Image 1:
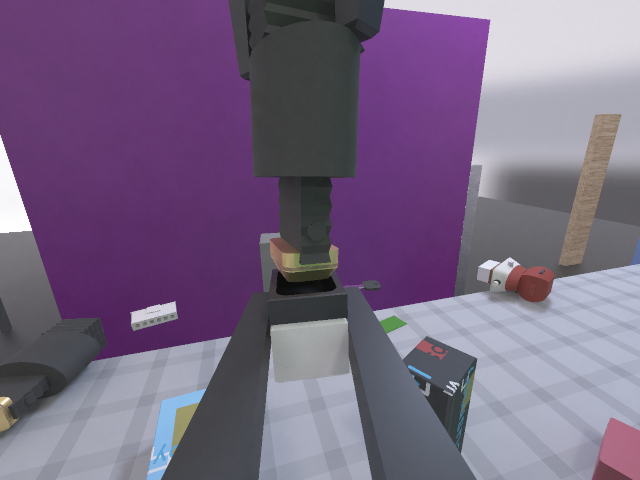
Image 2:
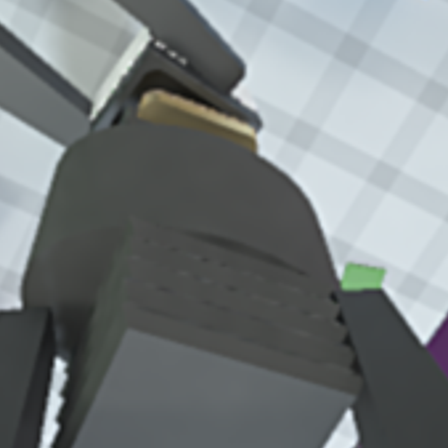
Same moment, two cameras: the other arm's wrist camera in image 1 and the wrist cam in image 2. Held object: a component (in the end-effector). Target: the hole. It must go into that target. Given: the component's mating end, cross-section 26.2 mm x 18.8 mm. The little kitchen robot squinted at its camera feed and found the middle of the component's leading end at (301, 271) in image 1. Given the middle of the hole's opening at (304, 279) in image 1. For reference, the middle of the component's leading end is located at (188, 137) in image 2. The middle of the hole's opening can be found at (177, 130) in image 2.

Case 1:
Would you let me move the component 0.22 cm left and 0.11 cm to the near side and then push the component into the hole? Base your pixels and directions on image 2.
Not yet. Tilt the component's rear end 2° right and 2° to the near side, pivoting on its tip. Turn it 13° clockwise, as seen from its rear end. Then make that move, and slide it straight in.
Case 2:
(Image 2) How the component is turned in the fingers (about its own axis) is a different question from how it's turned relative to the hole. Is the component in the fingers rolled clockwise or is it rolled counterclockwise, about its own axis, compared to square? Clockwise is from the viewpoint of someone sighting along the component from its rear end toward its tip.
Clockwise
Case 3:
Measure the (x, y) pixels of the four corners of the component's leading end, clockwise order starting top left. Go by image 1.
(275, 265), (312, 262), (332, 278), (288, 283)
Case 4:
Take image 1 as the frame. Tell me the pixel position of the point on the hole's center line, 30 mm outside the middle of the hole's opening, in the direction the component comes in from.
(299, 192)
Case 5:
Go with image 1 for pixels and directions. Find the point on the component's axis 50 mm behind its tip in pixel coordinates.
(301, 121)
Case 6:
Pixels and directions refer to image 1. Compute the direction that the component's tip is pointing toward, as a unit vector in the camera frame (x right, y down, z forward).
[-0.01, 0.98, 0.20]
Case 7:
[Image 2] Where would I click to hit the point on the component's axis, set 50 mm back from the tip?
(194, 263)
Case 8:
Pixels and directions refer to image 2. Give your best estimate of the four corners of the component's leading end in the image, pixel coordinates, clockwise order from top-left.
(157, 91), (243, 125), (217, 180), (132, 149)
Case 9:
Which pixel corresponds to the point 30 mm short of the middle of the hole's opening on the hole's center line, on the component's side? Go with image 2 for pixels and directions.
(184, 187)
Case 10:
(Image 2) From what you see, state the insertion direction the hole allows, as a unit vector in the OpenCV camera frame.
[-0.12, -0.39, 0.91]
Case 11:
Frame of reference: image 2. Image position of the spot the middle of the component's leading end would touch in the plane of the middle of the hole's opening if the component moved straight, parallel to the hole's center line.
(187, 133)
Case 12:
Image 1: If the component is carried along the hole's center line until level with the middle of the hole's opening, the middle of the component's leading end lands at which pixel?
(302, 277)
